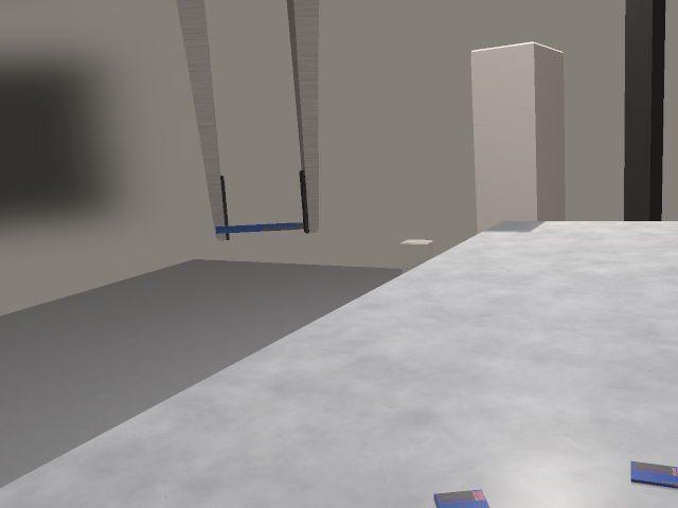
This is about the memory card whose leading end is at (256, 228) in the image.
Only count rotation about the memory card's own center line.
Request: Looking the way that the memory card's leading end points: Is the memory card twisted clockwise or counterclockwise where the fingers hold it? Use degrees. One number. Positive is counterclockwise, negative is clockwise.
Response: 2
